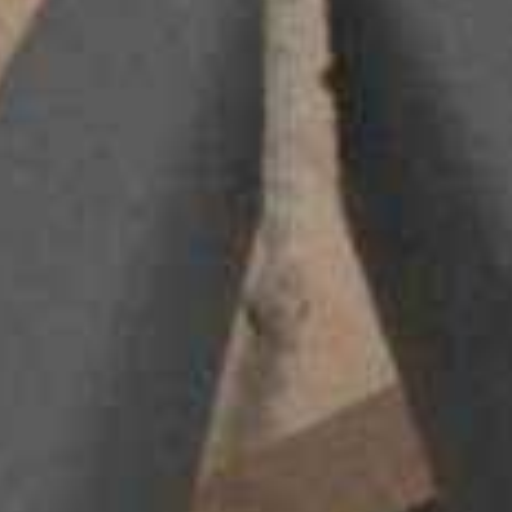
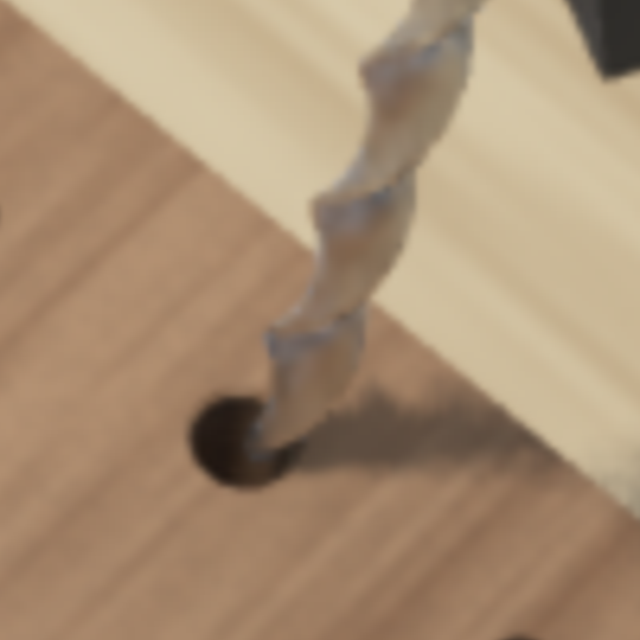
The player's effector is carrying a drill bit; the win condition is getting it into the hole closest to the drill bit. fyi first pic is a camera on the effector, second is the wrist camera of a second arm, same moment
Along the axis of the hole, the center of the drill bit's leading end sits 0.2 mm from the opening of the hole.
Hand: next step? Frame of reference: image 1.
Shift the drill bit 1.5 mm away from the viewer. Then push it straight in.
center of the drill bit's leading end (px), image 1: [274, 326]
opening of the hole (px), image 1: [274, 307]
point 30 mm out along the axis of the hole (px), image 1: [284, 12]
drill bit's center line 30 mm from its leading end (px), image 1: [285, 31]
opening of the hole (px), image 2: [243, 439]
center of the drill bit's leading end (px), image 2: [281, 429]
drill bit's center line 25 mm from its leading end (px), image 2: [415, 65]
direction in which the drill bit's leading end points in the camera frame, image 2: [-0.18, 0.47, 0.87]
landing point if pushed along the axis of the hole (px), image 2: [280, 430]
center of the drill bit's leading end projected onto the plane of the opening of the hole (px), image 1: [274, 327]
